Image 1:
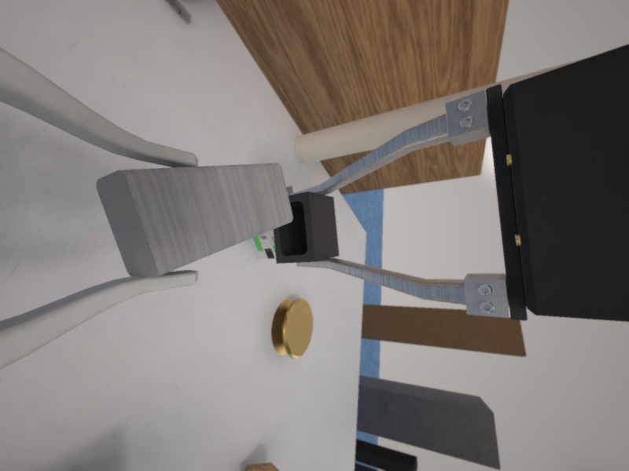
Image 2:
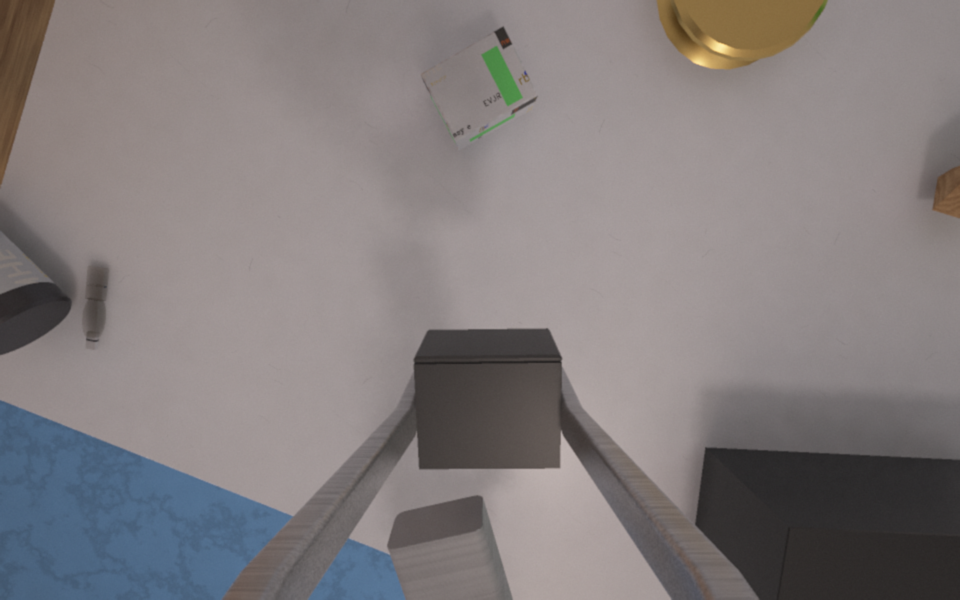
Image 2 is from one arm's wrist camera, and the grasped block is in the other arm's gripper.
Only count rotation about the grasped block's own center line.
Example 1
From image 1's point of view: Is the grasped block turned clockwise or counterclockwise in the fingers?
Counterclockwise

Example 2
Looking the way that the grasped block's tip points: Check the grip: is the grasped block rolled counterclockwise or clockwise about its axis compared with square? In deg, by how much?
5.3 deg counterclockwise

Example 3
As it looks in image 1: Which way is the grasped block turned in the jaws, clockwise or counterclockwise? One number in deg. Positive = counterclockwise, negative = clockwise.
+5.3

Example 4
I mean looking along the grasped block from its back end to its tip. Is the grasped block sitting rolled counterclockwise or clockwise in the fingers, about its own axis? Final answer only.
Counterclockwise
